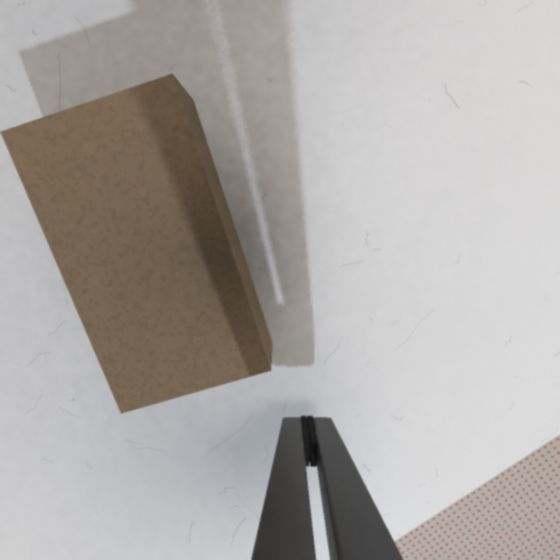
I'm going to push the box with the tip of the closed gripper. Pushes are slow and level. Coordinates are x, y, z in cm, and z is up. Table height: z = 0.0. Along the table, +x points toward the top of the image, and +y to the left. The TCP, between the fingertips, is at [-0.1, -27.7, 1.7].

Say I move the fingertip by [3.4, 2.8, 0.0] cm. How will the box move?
It slides along with almost no turn.
